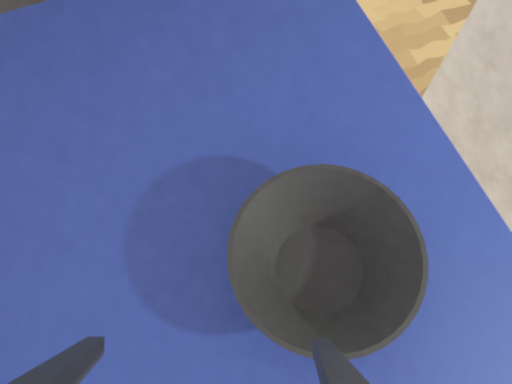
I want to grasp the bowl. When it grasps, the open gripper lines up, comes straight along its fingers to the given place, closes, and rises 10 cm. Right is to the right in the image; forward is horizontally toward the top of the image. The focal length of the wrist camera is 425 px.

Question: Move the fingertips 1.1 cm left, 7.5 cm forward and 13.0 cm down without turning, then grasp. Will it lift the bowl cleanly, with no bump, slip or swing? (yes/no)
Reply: no

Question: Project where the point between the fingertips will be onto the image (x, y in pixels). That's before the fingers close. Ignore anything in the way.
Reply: (218, 242)

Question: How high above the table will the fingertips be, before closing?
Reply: 3.9 cm

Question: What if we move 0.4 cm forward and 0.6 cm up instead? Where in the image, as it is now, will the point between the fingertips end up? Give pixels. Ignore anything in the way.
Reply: (206, 331)

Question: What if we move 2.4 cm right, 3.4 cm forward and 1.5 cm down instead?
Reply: (276, 256)
